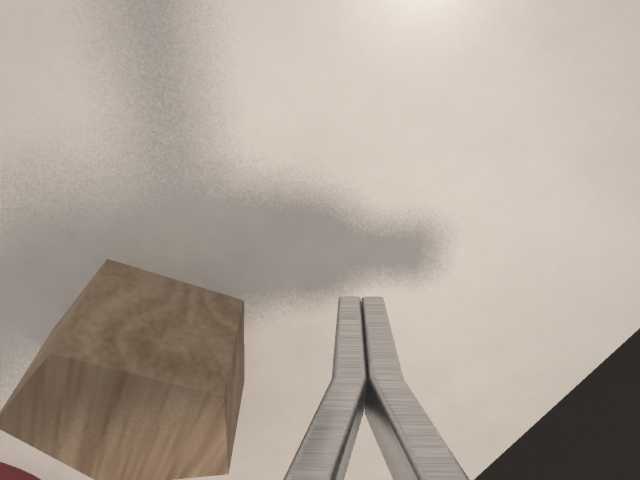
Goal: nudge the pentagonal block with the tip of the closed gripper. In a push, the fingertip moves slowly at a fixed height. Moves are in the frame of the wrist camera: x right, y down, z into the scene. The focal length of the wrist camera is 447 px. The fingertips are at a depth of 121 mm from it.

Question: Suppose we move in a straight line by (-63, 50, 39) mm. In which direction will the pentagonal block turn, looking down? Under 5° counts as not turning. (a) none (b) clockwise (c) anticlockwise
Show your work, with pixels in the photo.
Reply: The push goes from (359, 317) to (174, 439).
In the photo, it goes mostly left.
The center of mass is at (143, 380). Projected to the push's height, it's at (132, 407).
The push's line passes below the center of mass.
Pushing left, below the center of mass, turns it clockwise.
Answer: b

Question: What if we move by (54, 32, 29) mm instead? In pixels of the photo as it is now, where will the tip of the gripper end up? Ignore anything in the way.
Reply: (514, 396)
